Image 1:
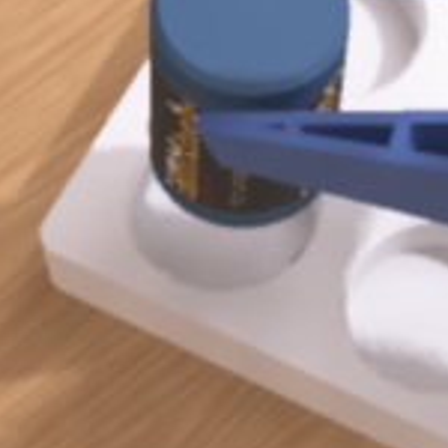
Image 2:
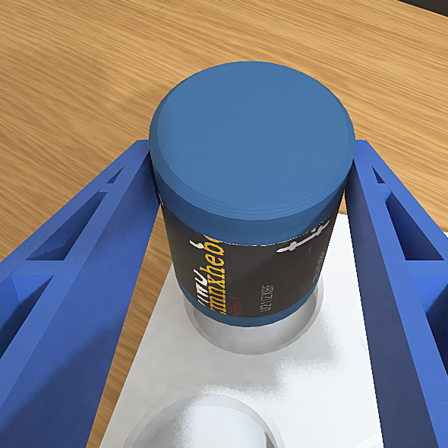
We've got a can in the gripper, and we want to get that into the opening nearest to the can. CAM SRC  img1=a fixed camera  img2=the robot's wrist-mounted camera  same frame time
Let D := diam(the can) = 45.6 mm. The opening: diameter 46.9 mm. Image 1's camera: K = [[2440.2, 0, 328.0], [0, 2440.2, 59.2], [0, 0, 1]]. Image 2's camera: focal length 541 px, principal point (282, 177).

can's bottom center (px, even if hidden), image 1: (241, 152)
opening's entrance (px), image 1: (223, 202)
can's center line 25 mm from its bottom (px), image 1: (245, 96)
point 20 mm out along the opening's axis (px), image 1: (219, 165)
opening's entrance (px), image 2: (253, 286)
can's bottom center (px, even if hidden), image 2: (248, 258)
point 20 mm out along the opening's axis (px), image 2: (251, 257)
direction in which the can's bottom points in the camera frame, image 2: [-0.07, 0.58, 0.81]
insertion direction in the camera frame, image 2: [0.00, 0.63, 0.77]
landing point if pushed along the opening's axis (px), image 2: (252, 302)
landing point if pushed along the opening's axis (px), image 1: (246, 208)

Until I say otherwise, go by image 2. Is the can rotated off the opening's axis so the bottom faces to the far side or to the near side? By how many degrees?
3.9 degrees to the far side

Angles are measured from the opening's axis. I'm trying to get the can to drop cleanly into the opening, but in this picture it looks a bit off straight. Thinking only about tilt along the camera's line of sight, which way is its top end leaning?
Toward the camera

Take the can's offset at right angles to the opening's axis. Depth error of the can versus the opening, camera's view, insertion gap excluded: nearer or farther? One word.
nearer

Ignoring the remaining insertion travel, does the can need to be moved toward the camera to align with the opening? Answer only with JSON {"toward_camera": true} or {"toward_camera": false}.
{"toward_camera": false}
